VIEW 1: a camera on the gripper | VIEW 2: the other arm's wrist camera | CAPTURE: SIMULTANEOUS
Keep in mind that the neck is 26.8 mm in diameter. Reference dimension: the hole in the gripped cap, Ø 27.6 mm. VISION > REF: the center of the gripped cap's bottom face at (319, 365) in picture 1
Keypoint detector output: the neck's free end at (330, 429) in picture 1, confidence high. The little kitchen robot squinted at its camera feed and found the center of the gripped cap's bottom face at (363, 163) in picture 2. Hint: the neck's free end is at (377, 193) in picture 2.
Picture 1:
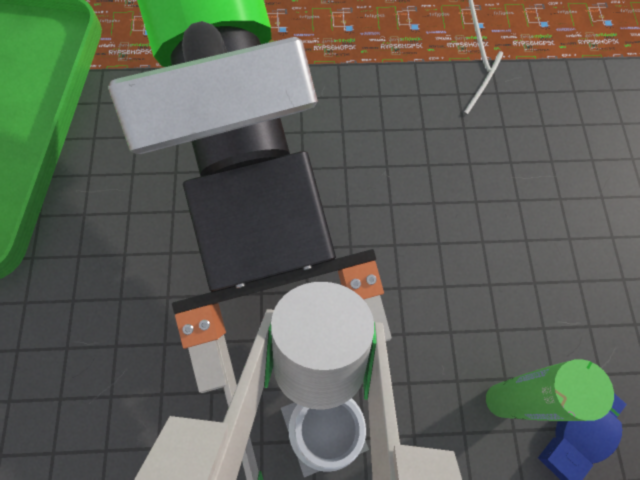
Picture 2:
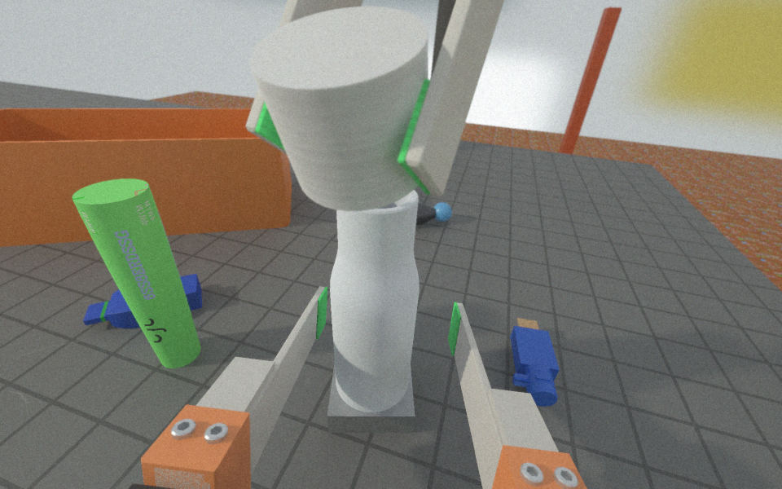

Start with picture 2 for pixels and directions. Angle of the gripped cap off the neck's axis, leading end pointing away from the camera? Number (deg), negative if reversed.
19.8
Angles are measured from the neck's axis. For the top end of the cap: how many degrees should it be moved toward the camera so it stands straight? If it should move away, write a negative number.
-19.8°
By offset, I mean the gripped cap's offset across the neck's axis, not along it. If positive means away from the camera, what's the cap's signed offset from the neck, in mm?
-21 mm
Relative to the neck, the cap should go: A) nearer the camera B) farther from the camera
B
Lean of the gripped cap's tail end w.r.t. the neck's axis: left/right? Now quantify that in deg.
9.2 deg left
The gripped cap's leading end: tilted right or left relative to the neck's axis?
right
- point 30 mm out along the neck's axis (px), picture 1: (333, 430)
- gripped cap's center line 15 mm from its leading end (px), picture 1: (321, 343)
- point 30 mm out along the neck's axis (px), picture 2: (380, 94)
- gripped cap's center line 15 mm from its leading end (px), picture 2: (351, 106)
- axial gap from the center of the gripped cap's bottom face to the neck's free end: 18 mm
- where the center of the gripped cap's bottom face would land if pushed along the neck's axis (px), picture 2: (363, 225)
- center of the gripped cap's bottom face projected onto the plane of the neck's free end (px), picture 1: (318, 370)
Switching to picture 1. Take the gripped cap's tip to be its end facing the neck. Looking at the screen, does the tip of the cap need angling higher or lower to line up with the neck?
Higher
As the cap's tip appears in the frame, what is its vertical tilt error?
Tip tilted down
